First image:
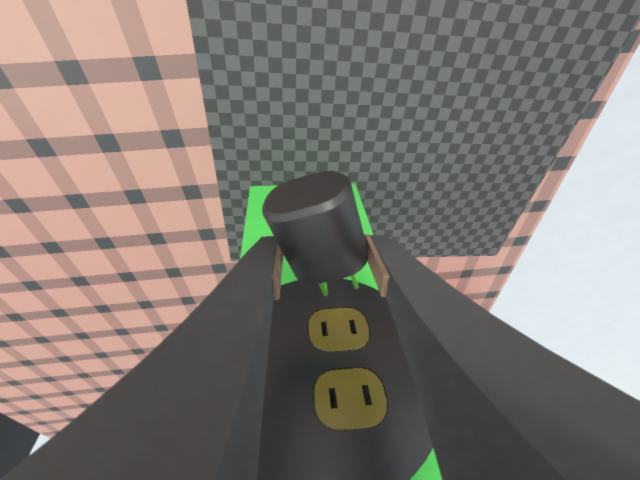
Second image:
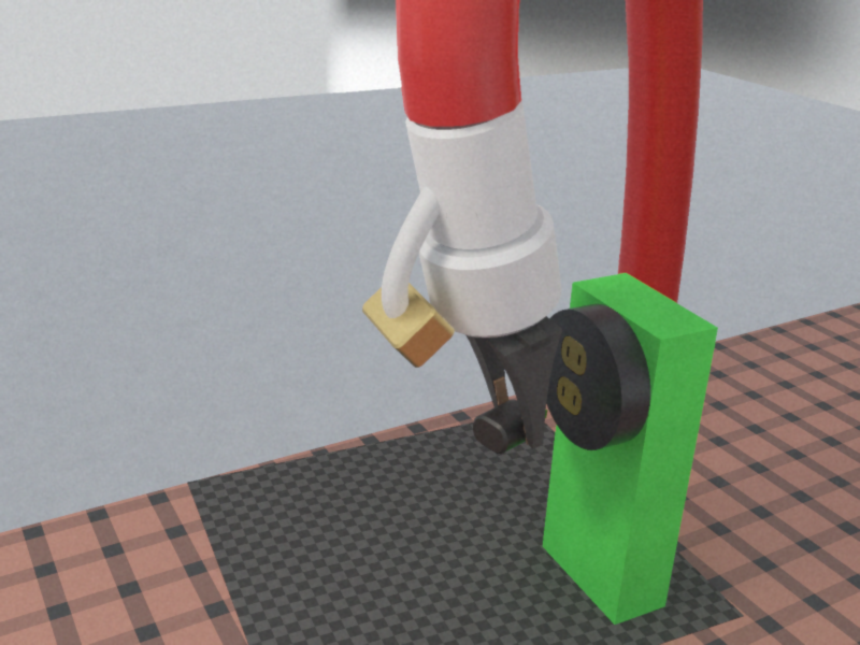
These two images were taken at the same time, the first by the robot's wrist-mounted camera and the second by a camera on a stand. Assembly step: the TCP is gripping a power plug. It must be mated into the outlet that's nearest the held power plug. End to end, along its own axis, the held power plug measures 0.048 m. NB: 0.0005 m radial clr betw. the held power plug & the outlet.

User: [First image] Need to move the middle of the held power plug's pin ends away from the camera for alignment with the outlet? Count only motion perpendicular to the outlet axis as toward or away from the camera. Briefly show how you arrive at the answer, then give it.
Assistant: The first image: tip at (340, 286), outlet at (338, 327)
The second image: tip at (538, 409), outlet at (568, 395)
Let g be the gap along the axis, d the offset away from the first image's camera, and s the offset to the right in the first image
s ≈ -1.1 mm
In the first image it looks 16.1 mm out along the axis: 0.55 g + 0.84 d + 0.01 s = 16.1
In the second image it looks 20.5 mm out along the axis: 0.85 g + 0.4 d + 0.35 s = 20.5
Solving: g = 22.5 mm, d = 4.5 mm
Answer: no
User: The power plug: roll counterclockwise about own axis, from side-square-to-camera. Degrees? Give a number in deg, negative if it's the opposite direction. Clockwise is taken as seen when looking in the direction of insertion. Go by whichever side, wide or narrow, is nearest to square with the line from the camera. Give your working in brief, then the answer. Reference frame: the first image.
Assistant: Across its tip, its midline runs from (323, 290) to (357, 282)
Square to the camera, that would run from (324, 292) to (356, 280)
So it's rolled about 11° clockwise
Answer: -11
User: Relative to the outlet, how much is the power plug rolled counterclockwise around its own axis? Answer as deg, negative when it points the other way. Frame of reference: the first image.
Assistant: -3
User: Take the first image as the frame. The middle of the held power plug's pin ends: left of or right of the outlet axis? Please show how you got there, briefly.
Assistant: Tip at (340, 286), outlet at (338, 327)
Gap along the axis ≈ 22.4 mm
Pushed straight in, it lands at (337, 318)
Its miss has a component of 2.4 px left
Scale that way ≈ 2.23 px/mm
Offset = 2.4 / 2.23 = 1.1 mm
Answer: left
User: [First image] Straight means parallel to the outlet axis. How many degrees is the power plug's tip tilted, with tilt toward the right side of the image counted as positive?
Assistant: 17°
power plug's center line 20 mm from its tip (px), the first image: (327, 253)
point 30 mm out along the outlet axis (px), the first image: (343, 283)
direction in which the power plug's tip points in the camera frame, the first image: [0.28, 0.70, 0.65]
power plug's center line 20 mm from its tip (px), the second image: (518, 419)
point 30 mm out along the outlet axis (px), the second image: (529, 405)
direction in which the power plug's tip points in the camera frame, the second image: [0.72, -0.28, 0.64]
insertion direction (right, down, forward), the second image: [0.89, -0.17, 0.42]
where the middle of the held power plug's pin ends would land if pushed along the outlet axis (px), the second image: (568, 402)
